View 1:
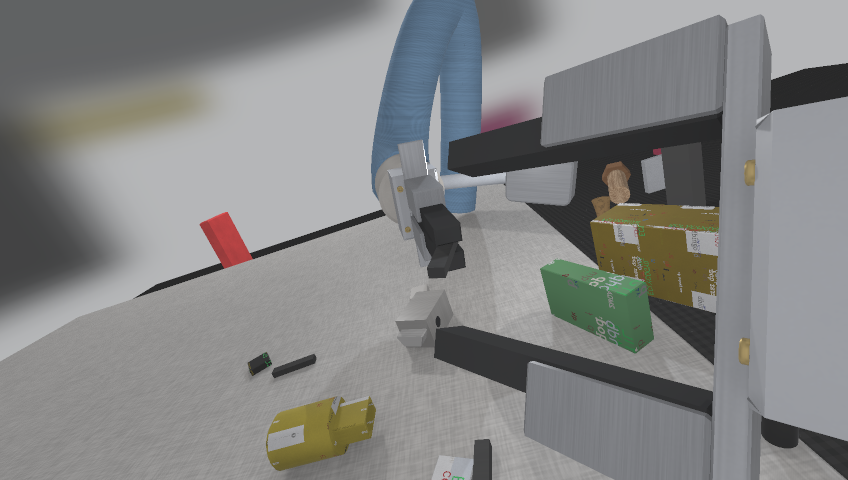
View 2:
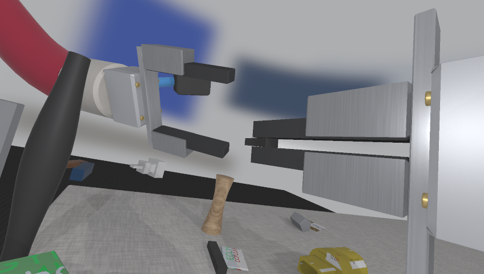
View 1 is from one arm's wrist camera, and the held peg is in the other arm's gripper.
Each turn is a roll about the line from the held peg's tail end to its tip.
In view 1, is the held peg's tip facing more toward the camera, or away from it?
Toward
